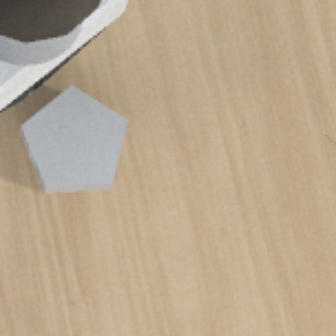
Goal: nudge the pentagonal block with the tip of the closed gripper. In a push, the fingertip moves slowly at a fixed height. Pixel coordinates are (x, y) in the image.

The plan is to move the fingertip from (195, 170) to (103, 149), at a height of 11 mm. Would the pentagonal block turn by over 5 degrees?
No.

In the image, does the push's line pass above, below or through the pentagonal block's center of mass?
Through it

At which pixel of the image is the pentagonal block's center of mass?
(74, 143)

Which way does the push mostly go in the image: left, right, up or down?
left
